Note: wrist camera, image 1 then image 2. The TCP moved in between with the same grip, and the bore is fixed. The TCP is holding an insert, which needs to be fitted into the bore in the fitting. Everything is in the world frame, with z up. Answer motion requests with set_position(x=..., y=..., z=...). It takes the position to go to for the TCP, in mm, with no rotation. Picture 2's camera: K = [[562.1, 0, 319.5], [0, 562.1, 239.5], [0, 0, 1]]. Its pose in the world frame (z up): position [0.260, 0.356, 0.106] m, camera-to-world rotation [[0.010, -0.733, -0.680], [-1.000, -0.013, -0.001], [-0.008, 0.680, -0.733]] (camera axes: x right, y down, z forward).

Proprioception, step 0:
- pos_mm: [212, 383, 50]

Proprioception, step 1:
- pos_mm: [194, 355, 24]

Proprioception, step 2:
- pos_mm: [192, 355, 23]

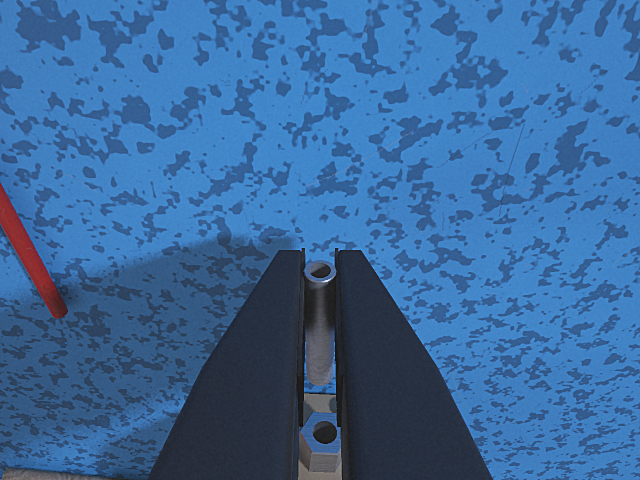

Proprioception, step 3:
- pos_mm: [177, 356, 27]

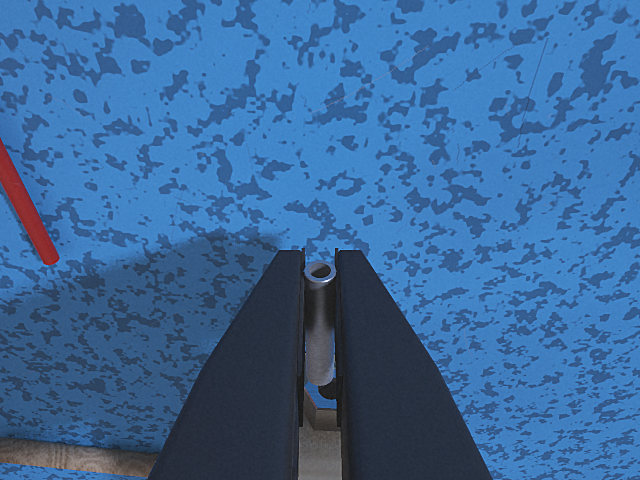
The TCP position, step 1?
[194, 355, 24]

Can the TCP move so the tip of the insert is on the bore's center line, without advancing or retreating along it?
set_position(x=177, y=352, z=20)

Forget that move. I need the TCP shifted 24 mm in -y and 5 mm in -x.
set_position(x=172, y=332, z=27)
